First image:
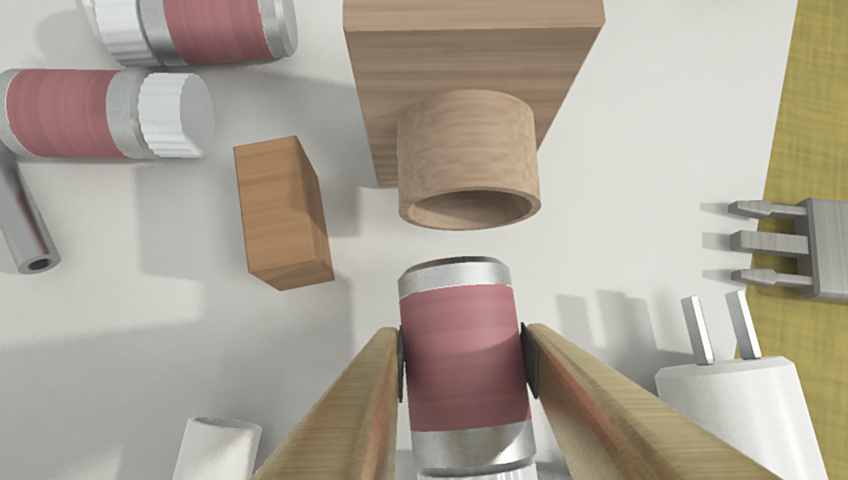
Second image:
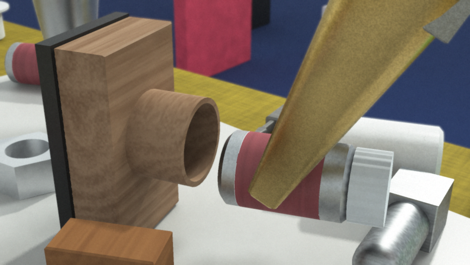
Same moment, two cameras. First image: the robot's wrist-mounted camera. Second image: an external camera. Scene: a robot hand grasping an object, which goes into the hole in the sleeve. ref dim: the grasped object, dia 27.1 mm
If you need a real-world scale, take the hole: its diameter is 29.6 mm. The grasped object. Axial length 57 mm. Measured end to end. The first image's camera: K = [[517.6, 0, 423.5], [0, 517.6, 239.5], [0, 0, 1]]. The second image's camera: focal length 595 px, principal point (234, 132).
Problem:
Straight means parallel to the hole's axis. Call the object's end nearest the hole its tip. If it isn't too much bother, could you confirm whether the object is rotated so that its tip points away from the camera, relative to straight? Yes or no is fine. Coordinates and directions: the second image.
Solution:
No
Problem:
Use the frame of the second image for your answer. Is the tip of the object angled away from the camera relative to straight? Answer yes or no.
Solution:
no
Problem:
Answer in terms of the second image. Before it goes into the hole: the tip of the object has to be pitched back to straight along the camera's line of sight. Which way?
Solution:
Away from the lens
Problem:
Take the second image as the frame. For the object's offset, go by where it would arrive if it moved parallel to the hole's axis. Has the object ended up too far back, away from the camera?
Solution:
No
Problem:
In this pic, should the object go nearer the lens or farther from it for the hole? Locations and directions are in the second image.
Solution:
Farther
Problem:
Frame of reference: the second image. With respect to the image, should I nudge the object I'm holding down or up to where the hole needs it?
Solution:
up
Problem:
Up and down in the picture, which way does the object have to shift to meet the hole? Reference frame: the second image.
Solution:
Up
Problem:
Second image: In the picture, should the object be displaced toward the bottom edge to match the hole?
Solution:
No
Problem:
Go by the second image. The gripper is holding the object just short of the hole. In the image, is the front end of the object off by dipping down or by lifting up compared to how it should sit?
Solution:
down
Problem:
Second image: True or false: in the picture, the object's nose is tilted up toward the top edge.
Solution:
False
